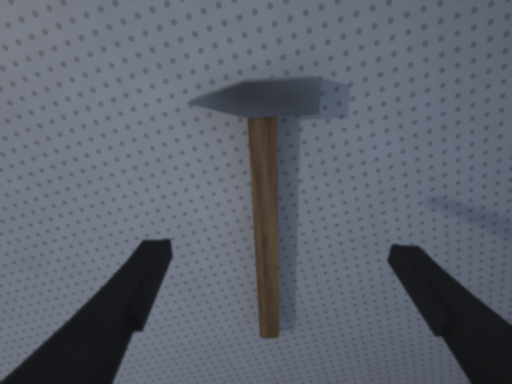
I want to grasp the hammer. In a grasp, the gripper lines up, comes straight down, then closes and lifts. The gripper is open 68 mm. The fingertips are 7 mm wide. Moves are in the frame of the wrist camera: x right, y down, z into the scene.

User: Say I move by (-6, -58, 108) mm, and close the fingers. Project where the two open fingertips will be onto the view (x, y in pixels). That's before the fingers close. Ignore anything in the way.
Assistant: (209, 132) and (307, 135)

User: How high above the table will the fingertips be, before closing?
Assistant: 11 mm

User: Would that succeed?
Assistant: Yes.

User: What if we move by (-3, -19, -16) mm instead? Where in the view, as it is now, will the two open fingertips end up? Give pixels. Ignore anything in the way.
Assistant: (143, 183) and (407, 190)

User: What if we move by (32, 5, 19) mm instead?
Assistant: (271, 250) and (449, 254)
